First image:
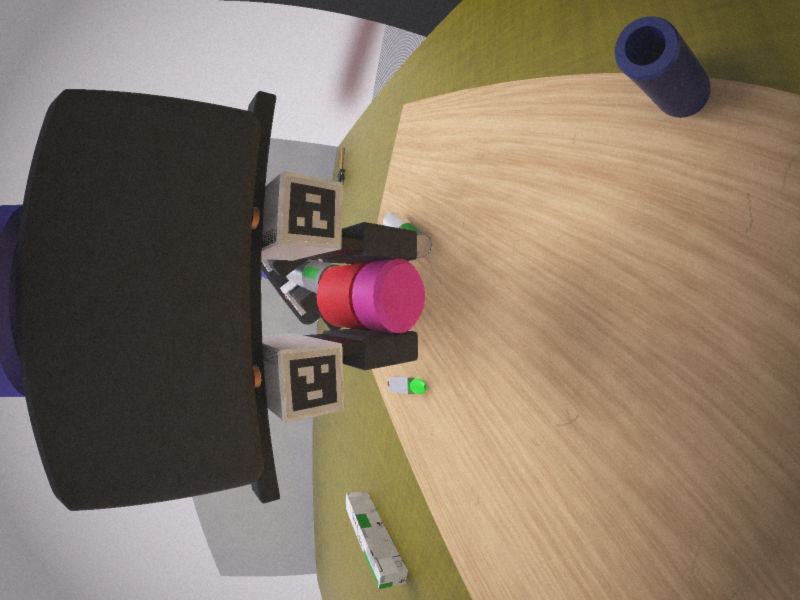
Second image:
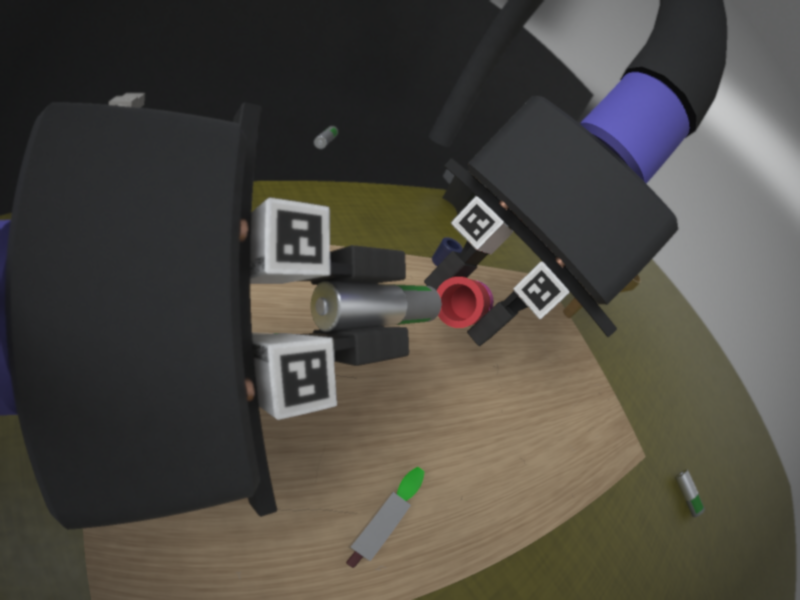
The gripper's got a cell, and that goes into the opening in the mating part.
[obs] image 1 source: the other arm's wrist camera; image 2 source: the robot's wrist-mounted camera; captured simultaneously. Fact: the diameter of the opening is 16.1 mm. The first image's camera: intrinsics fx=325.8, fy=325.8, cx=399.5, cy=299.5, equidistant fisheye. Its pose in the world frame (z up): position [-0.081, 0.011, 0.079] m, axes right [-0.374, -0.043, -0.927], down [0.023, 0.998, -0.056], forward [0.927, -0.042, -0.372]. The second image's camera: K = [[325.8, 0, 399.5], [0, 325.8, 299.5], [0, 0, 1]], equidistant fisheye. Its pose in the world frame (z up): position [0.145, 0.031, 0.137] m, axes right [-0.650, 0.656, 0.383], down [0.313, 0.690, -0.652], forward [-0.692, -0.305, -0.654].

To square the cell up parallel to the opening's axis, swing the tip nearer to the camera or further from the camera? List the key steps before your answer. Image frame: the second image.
If it were straight, the cell would be seen about 21° from end-on
It's seen about 35° from end-on
Its tail end leans 35 - 21 = 14° further from the camera, so its tip points nearer to the camera
Final answer: Further

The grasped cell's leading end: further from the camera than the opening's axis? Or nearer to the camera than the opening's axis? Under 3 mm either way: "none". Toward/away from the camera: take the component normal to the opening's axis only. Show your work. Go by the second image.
The second image: tip at (426, 303), opening at (458, 302)
The first image: tip at (334, 282), opening at (342, 296)
Let g be the gap along the axis, d the offset away from the second image's camera, and s the offset downward in the second image
s ≈ -0.1 mm
In the second image it looks 12.5 mm out along the axis: 0.26 g + 0.97 d = 12.5
In the first image it looks 3.1 mm out along the axis: 0.6 g - 0.62 d - 0.5 s = 3.1
Solving: g = 14.4 mm, d = 9.0 mm
Final answer: Further
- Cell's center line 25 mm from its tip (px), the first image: (313, 275)
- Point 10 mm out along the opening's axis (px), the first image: (326, 296)
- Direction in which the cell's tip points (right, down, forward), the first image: [0.58, 0.18, -0.79]
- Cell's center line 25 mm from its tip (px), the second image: (383, 304)
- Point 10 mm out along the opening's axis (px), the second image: (451, 302)
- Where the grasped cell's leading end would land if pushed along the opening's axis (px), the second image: (438, 303)
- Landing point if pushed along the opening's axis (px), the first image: (357, 280)
